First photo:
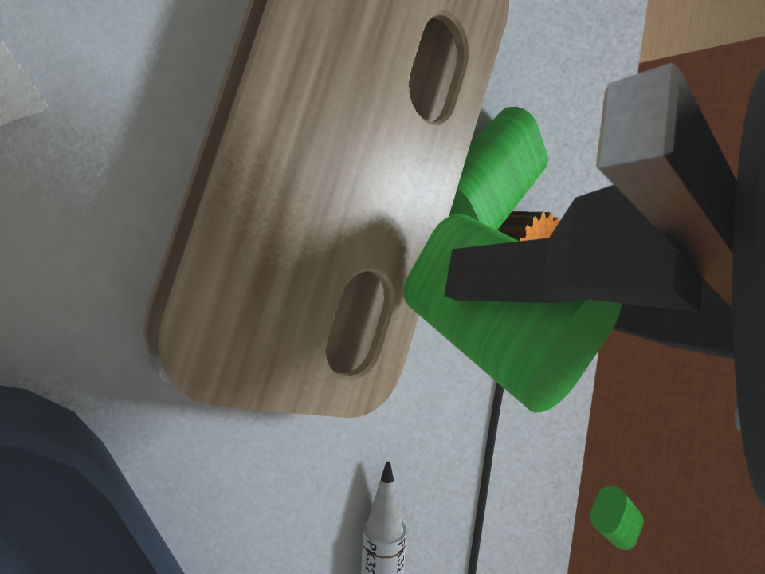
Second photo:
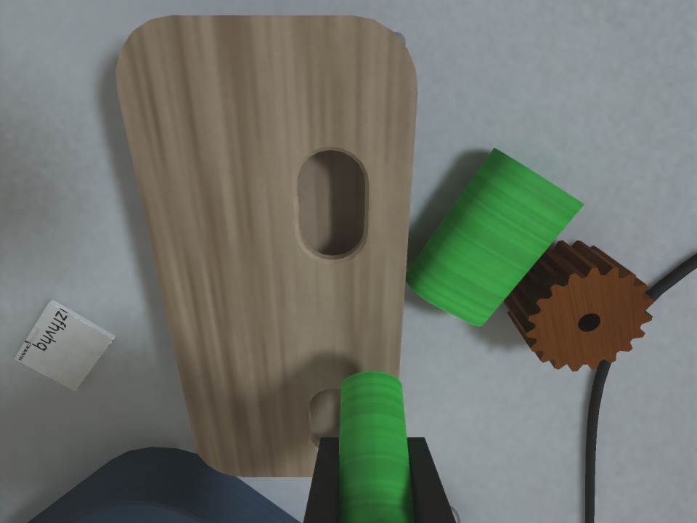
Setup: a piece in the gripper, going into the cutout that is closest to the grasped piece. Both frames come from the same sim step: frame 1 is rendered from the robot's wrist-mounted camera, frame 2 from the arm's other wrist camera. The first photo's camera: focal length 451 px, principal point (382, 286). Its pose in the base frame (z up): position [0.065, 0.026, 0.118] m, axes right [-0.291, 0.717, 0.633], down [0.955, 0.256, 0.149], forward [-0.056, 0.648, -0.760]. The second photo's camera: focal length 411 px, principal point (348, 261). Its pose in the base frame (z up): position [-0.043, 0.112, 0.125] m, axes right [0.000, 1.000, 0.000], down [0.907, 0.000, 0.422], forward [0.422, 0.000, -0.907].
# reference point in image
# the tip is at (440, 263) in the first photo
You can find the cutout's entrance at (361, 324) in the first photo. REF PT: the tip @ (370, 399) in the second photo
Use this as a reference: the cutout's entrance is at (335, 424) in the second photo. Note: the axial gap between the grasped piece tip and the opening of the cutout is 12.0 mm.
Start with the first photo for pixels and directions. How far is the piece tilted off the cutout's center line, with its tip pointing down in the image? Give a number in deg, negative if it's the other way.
-18.2
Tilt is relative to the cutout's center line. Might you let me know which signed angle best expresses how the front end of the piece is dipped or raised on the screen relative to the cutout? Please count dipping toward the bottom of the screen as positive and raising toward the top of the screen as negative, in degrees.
-18.2°
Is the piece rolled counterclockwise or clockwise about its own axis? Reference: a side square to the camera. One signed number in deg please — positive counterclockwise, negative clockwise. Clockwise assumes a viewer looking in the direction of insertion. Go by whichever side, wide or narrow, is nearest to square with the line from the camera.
6.4
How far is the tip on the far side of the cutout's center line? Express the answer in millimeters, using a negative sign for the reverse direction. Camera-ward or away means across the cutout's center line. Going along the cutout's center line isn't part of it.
13
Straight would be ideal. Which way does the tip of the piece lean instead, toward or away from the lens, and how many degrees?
Away from the lens, 2.1°
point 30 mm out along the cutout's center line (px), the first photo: (438, 351)
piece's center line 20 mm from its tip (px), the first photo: (488, 295)
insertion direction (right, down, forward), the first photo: [-0.63, -0.15, 0.76]
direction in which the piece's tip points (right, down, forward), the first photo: [-0.50, -0.44, 0.75]
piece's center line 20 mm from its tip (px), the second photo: (372, 469)
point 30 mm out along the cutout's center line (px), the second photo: (332, 506)
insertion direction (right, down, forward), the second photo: [0.00, -0.42, 0.91]
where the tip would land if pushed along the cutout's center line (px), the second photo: (368, 372)
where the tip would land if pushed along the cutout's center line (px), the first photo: (411, 259)
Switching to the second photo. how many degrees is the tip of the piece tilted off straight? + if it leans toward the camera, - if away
+18.2°
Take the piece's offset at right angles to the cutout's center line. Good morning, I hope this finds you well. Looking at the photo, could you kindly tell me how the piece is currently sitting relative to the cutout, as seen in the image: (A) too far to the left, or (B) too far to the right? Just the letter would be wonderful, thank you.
B
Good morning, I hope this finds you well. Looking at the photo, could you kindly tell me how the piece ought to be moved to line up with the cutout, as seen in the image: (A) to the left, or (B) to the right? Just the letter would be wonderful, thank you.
A
